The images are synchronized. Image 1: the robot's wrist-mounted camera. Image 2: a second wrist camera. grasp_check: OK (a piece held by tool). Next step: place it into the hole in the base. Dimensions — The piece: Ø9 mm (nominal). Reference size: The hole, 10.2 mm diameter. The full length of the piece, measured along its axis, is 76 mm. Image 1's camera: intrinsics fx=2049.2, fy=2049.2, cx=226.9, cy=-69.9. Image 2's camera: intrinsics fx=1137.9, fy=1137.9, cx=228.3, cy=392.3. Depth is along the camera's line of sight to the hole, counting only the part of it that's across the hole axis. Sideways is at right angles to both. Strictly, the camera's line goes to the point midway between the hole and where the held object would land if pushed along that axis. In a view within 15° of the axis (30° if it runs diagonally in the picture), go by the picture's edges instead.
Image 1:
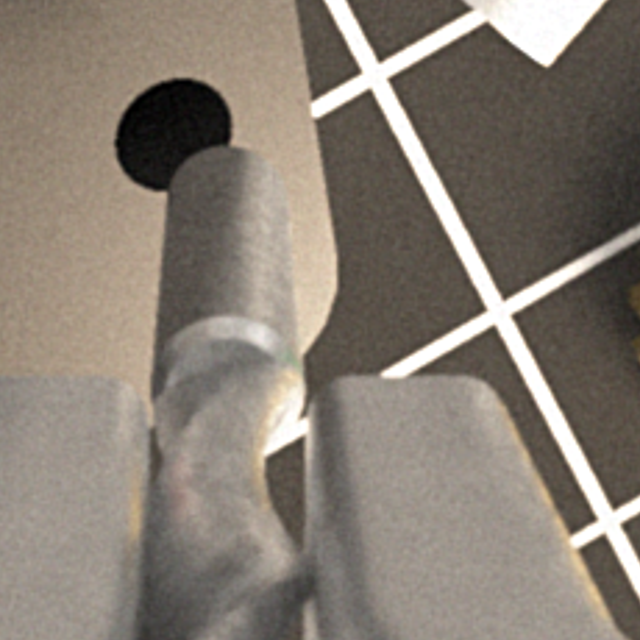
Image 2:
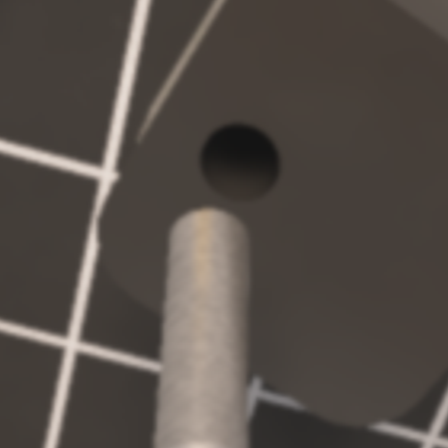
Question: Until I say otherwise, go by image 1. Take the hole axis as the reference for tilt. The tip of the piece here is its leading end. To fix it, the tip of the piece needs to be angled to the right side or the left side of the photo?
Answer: It needs to be angled to the left side.

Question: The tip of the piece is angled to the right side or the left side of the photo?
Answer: It is angled to the right side.

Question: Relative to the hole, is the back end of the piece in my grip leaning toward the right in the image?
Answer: No

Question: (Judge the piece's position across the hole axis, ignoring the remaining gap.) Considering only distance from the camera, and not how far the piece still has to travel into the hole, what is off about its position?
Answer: It is too close to the camera

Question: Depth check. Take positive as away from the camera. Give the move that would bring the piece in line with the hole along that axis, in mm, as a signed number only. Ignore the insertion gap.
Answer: +2.8

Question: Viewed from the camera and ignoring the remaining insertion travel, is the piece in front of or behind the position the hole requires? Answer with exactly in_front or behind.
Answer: in_front

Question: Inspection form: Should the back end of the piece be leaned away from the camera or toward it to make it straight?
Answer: The back end should be leaned 18° away from the camera.

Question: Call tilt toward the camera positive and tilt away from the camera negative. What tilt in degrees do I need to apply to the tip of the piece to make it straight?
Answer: +18°
